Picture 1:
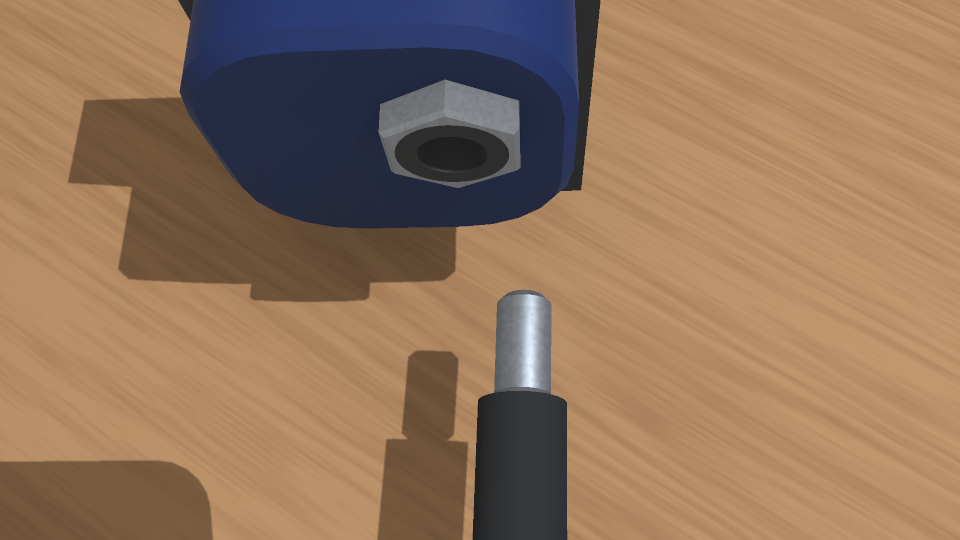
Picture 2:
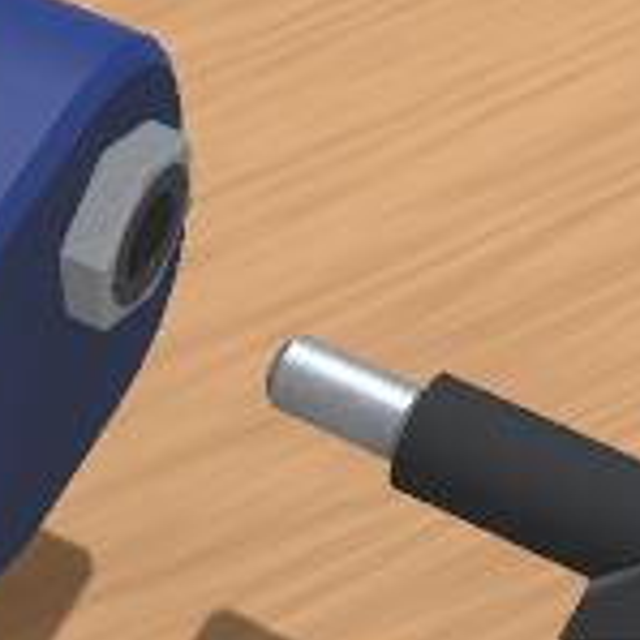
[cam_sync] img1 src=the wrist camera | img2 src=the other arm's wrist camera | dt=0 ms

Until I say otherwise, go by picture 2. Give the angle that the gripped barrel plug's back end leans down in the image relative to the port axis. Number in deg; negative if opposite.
0.6
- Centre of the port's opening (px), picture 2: (150, 235)
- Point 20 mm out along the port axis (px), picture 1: (447, 385)
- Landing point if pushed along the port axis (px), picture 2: (200, 331)
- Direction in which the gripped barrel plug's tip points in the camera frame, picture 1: [0.04, -0.92, 0.39]
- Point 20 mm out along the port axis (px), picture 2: (435, 359)
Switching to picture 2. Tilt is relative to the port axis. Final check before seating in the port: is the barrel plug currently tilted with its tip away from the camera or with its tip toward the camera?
It is tilted with its tip 2.3° away from the camera.
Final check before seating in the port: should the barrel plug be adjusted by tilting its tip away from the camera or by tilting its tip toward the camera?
It should be adjusted by tilting its tip 2.3° toward the camera.
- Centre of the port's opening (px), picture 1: (452, 155)
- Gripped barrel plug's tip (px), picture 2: (278, 366)
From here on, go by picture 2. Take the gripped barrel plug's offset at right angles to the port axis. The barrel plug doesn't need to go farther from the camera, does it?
No, it doesn't.
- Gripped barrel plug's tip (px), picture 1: (524, 296)
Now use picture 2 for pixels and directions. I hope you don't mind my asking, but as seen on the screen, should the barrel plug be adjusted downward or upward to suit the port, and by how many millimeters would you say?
Upward, 4 mm
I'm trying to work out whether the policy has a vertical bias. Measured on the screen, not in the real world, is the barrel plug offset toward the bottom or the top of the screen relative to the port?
Bottom
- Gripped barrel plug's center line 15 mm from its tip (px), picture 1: (521, 444)
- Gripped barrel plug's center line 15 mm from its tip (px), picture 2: (471, 454)
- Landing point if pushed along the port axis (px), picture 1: (523, 240)
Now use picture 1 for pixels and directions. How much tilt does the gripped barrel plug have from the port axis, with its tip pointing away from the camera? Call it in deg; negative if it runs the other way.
1.6
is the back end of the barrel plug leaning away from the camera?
no
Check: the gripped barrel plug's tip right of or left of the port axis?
Right
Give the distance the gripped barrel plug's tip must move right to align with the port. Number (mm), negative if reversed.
-7
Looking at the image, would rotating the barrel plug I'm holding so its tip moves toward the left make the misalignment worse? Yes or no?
No
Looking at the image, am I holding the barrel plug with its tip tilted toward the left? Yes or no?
No
